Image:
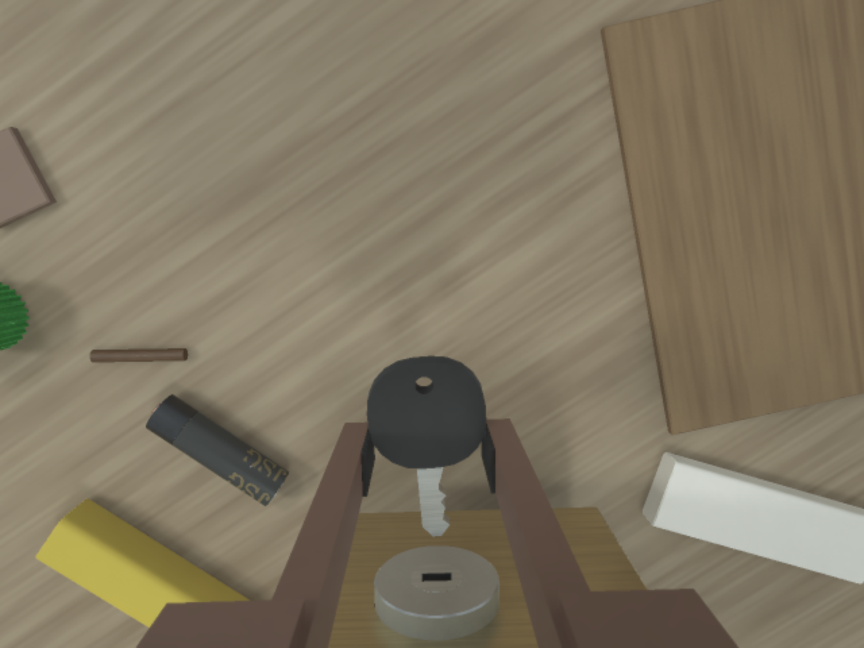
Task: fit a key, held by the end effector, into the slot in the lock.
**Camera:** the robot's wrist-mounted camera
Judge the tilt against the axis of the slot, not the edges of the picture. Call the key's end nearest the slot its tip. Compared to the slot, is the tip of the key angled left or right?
Right.
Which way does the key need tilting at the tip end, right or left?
Left
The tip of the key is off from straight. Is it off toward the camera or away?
away
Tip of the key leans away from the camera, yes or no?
Yes
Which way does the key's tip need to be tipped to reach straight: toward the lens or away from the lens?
Toward the lens, by 11°.
